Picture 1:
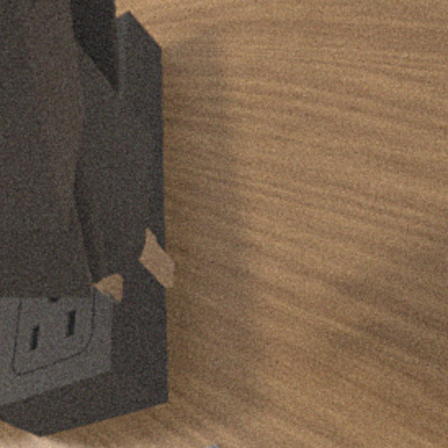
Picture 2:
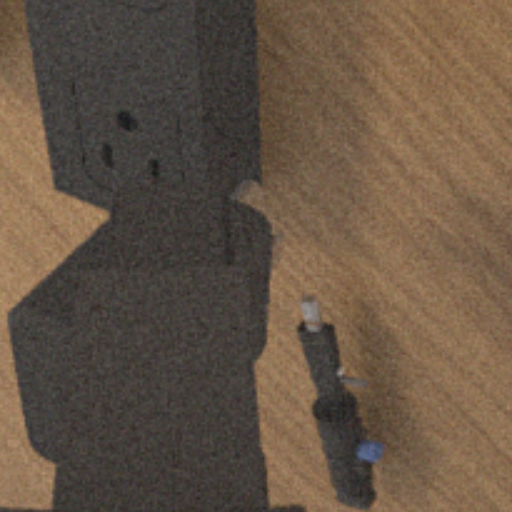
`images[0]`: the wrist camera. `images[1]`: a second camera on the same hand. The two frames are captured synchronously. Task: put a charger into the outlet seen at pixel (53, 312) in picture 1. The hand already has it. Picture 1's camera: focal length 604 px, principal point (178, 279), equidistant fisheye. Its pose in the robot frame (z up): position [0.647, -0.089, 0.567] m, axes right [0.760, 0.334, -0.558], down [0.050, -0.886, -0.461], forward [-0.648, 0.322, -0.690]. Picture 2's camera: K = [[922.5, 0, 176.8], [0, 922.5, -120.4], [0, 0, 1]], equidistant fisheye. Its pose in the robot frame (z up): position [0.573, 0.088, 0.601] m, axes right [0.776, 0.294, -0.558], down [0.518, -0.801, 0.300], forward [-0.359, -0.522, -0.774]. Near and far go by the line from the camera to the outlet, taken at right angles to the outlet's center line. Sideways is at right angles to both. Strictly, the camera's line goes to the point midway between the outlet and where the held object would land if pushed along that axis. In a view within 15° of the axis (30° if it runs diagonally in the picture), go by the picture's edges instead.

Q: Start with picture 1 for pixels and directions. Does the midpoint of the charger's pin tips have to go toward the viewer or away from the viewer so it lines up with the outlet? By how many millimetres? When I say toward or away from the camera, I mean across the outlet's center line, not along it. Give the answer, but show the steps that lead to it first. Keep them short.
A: Picture 1: tip at (146, 265), outlet at (53, 312)
Picture 2: tip at (251, 213), outlet at (128, 145)
Let g be the gap along the axis, d the offset away from picture 1's camera, and s the offset downward in picture 1
s ≈ -21.3 mm
In picture 1 it looks -11.7 mm out along the axis: 0.81 g + 0.58 d + 0.05 s = -11.7
In picture 2 it looks 25.5 mm across the axis (down is positive): -1.0 d - 0.02 s = 25.5
Solving: g = 4.8 mm, d = -25.1 mm
=> away, 25.1 mm
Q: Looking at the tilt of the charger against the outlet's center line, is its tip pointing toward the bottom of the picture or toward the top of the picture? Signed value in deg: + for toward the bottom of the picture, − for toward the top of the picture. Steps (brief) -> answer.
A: Tip at (146, 265)
10 mm back along its center line: (121, 239)
If it were straight, that would be at (117, 242)
The difference has a component of 4.9 px toward the top of the picture
At about 4.84 px/mm, that's 4.9 / 4.84 = 1.0 mm
Its rear end leans asin(1.0 / 10) = 6° that way, so its tip points toward the bottom of the picture
=> 6
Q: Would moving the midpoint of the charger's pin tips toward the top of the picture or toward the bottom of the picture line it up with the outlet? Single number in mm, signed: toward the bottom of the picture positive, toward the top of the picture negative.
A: 21.3
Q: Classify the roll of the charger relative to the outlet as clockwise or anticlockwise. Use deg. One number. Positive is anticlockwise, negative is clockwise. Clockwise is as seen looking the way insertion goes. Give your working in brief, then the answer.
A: Across its tip, its midline runs from (119, 274) to (175, 256)
Matched to the outlet, that would run from (119, 275) to (175, 255)
So it's rolled about 2° clockwise
=> -2
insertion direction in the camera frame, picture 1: [0.56, 0.46, 0.69]
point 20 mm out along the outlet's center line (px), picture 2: (68, 195)
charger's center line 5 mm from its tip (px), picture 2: (240, 227)
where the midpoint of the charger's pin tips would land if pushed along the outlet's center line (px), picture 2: (264, 200)
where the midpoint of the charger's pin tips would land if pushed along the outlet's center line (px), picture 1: (159, 276)
